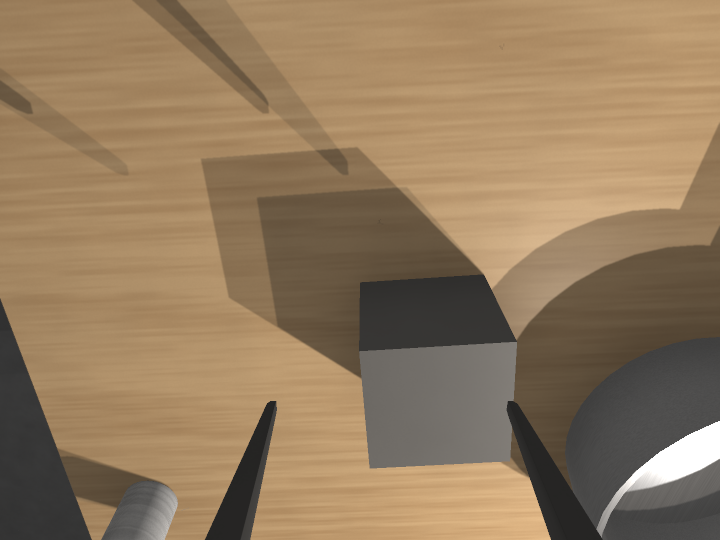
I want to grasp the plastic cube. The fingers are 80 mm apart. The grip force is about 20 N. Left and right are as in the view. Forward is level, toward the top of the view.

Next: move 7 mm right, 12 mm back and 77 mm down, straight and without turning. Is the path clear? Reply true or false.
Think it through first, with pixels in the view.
Path of the gripper's tip: (391, 405) to (397, 323)
Height above the table: 84 mm to 7 mm
After 25 mm, a finger hits the plastic cube at (495, 377).
Answer: false
